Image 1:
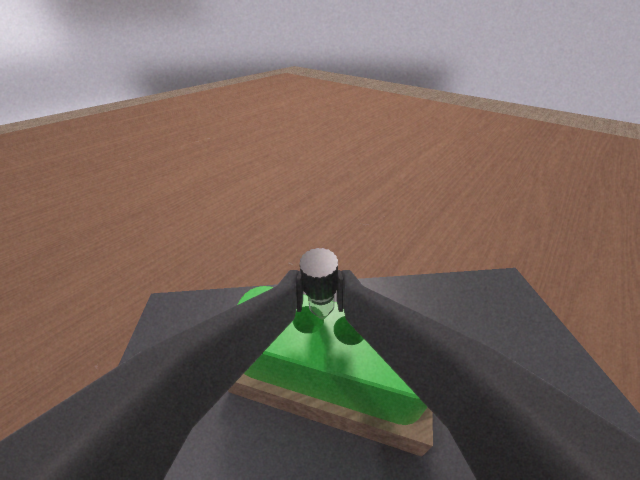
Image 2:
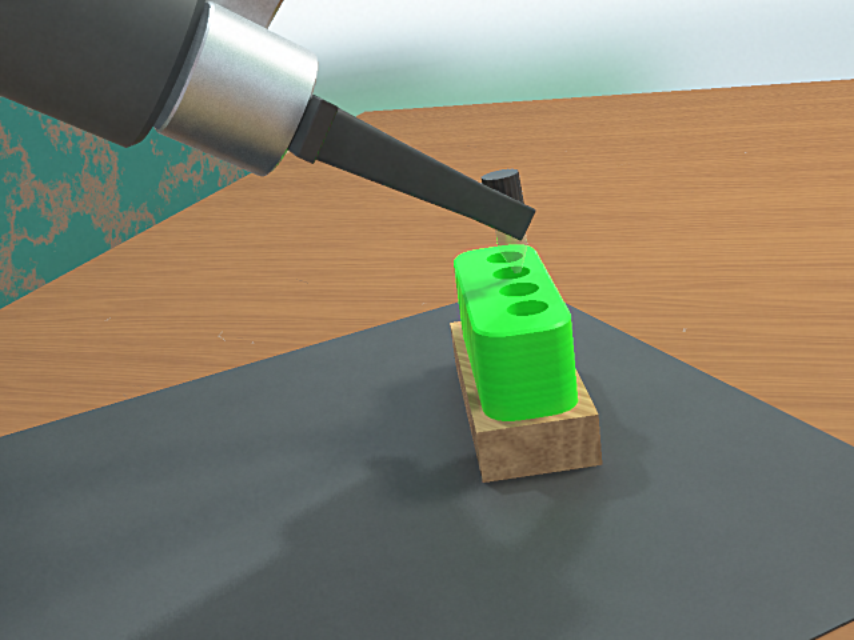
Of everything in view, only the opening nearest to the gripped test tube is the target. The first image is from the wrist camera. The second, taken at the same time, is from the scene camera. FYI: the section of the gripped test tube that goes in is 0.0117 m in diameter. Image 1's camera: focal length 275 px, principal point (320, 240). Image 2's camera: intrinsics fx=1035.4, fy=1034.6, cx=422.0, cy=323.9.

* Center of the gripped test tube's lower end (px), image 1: (322, 316)
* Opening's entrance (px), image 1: (308, 319)
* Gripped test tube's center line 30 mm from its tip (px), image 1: (319, 278)
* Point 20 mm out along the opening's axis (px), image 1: (307, 293)
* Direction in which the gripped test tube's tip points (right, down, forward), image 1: [0.04, 0.71, 0.70]
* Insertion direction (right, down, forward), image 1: [0.00, 0.75, 0.66]
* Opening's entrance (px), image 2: (511, 272)
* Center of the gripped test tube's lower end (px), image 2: (517, 271)
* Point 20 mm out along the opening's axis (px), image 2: (506, 225)
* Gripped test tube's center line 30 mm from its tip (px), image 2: (504, 199)
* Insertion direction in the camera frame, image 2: [0.13, 0.92, 0.37]
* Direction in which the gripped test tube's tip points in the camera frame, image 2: [0.20, 0.92, 0.34]
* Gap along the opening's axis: 2 mm
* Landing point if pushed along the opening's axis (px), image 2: (518, 277)
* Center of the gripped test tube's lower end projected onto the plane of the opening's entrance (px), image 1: (322, 319)
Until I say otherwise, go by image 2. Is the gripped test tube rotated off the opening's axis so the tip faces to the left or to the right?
Right
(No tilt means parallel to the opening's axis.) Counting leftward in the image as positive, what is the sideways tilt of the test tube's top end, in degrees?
4°
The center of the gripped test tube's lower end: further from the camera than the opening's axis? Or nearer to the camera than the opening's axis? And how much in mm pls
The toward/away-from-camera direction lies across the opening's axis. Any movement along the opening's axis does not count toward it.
Nearer, 6 mm
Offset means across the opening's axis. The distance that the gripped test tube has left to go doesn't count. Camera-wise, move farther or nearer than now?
Farther
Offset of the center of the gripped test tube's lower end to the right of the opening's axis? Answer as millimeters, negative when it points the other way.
2
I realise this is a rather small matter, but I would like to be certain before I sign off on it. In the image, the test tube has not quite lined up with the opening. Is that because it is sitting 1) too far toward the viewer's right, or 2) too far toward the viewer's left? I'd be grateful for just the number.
1
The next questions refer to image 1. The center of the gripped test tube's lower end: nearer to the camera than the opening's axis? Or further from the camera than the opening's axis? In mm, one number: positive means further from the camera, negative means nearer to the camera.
0
